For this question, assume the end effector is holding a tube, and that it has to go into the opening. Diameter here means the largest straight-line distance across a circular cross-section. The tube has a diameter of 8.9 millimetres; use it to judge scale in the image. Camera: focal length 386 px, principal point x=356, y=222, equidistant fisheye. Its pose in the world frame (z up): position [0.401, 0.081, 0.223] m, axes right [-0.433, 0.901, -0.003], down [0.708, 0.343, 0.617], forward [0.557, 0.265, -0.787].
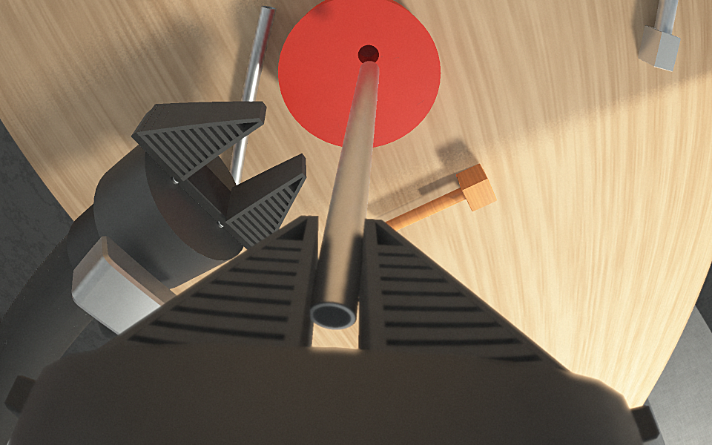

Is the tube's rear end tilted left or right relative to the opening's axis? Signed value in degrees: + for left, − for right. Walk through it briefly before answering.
Tip at x=369, y=70
50 mm back along its center line: x=362, y=118
If it were straight, that would be at x=373, y=110
The difference has a component of 11.6 px left
At about 3.0 px/mm, that's 11.6 / 3.0 = 3.9 mm
Its rear end leans asin(3.9 / 50) = 4° that way, so its tip points right
So: 4
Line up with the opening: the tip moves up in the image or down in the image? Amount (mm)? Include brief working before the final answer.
Tip at x=369, y=70, opening at x=368, y=54
Gap along the axis ≈ 22.8 mm
Pushed straight in, it lands at x=368, y=58
Its miss has a component of 3.5 px down in the image
Scale that way ≈ 1.89 px/mm
Offset = 3.5 / 1.89 = 1.9 mm
So: 1.9 mm up
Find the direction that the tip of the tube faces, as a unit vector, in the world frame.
[-0.09, 0.04, -1.00]
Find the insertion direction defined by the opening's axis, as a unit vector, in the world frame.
[0.00, 0.00, -1.00]
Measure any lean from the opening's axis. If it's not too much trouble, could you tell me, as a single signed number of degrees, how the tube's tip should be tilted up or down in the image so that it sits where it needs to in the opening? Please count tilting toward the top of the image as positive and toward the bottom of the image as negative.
-3°
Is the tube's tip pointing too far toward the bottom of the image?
No
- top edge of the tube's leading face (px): x=369, y=61
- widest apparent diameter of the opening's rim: 21 px
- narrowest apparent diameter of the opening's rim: 20 px
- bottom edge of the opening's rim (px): x=368, y=64
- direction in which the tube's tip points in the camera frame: [0.08, -0.66, 0.75]
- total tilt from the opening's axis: 6°
